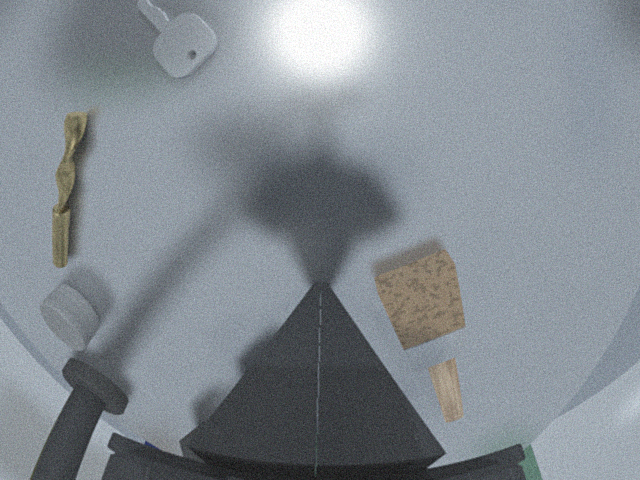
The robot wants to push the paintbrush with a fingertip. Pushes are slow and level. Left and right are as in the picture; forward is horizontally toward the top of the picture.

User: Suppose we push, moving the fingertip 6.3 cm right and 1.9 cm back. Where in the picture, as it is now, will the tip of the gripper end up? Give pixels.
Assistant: (437, 319)

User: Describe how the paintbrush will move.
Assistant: It slides, and turns clockwise by about 15° (seen from above).
